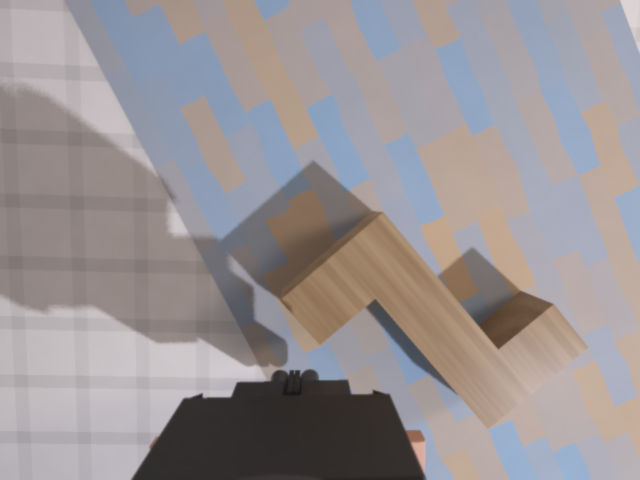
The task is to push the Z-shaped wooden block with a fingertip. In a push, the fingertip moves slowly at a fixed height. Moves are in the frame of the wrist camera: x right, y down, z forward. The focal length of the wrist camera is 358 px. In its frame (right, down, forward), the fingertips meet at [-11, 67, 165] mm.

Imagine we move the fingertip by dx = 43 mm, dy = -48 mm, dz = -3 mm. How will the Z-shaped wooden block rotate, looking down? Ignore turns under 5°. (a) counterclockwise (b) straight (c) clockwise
c

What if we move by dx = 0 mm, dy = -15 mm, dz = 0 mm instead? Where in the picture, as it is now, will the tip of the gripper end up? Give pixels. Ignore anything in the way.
[295, 352]
